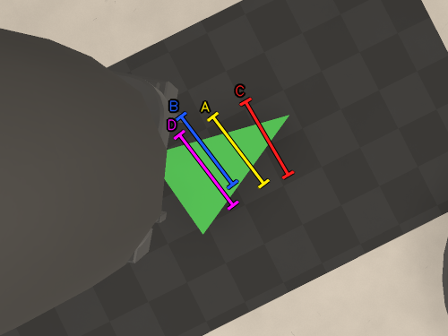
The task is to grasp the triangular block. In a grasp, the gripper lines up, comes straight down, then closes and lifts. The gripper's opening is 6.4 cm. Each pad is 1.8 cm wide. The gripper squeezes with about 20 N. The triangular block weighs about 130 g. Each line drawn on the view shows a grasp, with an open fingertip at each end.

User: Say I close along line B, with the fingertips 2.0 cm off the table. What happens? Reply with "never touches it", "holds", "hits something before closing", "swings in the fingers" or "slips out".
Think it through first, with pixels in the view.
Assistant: Open fingertips: (181, 116) and (232, 184)
Way in: a finger hits the triangular block at (243, 178).
Answer: hits something before closing
